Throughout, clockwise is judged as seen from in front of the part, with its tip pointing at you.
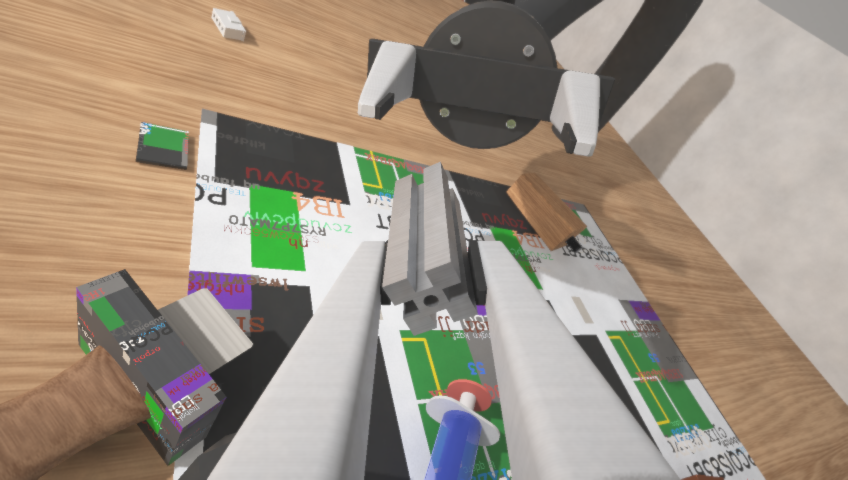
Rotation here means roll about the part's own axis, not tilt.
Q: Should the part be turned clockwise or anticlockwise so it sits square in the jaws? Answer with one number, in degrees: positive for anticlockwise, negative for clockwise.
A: +25
